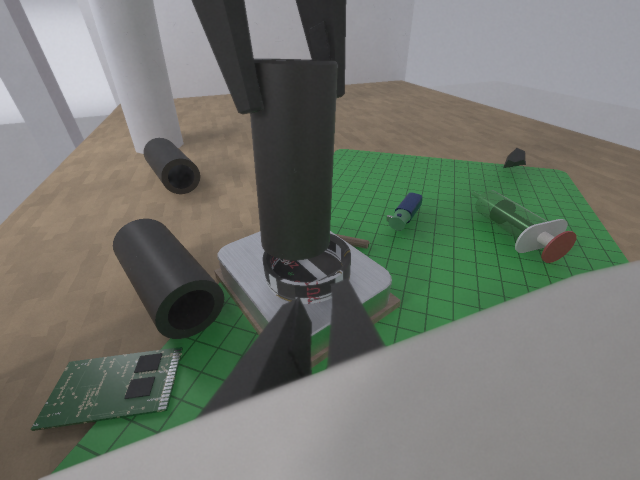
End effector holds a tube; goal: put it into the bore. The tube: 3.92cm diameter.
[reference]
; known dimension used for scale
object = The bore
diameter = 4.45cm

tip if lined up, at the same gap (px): [306, 240]
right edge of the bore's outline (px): [343, 251]
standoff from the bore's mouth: 11 mm
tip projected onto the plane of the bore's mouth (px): [296, 255]
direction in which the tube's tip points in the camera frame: [-0.02, 0.86, 0.51]
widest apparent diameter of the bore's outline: 74 px
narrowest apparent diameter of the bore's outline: 46 px
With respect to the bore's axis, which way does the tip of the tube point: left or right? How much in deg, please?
left, 3.0°
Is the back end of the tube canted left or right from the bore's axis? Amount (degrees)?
right, 3.0°
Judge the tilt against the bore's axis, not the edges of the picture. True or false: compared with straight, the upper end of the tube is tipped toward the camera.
False
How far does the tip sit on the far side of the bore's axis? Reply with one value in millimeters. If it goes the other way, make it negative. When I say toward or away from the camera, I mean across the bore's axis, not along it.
0
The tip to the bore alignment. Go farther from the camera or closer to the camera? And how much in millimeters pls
0 mm
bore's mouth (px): [306, 254]
